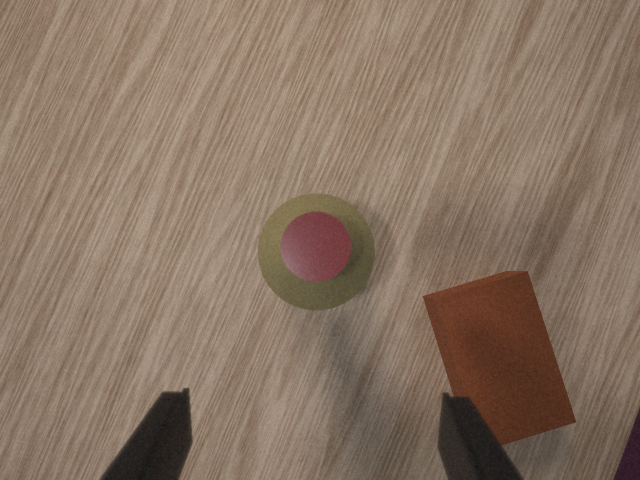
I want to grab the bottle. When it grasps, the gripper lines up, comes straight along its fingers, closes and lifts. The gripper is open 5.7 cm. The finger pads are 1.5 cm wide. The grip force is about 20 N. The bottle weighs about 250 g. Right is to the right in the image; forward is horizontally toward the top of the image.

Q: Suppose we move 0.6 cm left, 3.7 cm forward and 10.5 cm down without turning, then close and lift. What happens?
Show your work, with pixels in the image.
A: Open fingertips: (239, 261) and (368, 263)
Their height above the table: 14.1 cm
Way in: clear.
The fingers overlap it by 2.5 cm from their tips.
Width at the pads: 2.7 cm
Once gripped, the pads press on it head-on.
Weight: about 250 g
Center of mass: (316, 254)
The pads can hold that.
Answer: It's held firmly, and lifts cleanly.

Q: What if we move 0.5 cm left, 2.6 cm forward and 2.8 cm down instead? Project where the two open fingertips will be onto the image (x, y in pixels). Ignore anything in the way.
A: (199, 297) and (396, 300)

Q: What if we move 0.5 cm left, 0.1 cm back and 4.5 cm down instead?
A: (212, 376) and (391, 379)

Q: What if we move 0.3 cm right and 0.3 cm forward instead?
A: (202, 399) and (450, 404)

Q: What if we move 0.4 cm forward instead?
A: (191, 397) and (439, 401)
